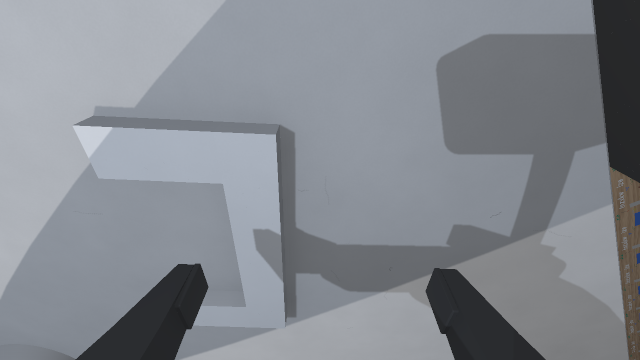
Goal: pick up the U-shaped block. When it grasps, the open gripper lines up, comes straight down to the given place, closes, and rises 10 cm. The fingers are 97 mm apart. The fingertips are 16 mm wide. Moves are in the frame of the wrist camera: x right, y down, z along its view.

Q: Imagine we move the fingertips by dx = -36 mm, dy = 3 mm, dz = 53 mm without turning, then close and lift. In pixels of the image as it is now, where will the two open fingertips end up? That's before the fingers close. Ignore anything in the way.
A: (185, 249) and (338, 251)

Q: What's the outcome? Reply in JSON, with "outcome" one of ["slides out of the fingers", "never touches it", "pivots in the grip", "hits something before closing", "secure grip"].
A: {"outcome": "secure grip"}
